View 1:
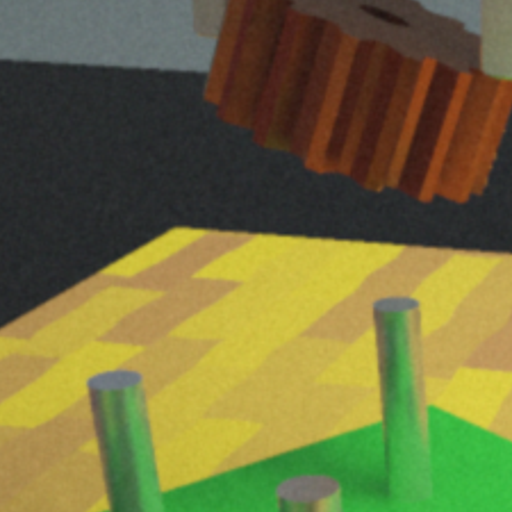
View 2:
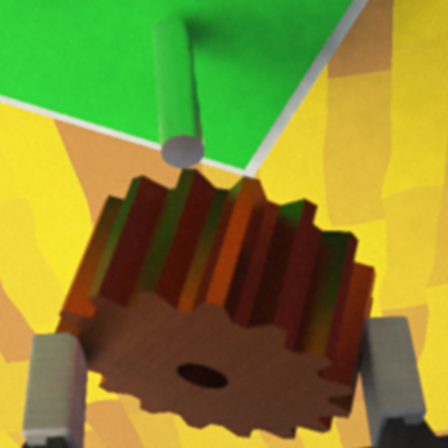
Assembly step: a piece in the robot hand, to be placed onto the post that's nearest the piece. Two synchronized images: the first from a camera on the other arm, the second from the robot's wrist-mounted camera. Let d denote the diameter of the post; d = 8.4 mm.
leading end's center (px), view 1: (347, 139)
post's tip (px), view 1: (396, 304)
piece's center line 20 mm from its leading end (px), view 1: (381, 27)
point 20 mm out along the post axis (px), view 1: (388, 194)
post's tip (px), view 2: (182, 151)
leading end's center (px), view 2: (235, 264)
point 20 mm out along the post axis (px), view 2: (190, 228)
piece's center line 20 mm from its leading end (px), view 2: (205, 365)
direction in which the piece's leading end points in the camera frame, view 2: [0.22, -0.86, 0.45]
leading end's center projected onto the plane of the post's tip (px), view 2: (220, 151)
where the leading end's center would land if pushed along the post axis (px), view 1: (361, 298)
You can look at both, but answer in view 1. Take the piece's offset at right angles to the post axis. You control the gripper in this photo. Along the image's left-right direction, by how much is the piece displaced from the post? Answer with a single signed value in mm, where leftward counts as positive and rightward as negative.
+6.1 mm
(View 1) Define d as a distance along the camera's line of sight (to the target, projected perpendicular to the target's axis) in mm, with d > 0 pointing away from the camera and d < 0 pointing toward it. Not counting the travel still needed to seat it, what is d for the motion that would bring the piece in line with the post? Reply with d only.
-3.9
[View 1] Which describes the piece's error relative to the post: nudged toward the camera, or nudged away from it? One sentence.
It's nudged away from the camera.
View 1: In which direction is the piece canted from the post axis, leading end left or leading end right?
left
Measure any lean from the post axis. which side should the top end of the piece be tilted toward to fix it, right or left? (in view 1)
left
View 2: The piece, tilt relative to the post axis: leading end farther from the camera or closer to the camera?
closer
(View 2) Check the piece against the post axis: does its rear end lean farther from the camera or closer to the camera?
farther
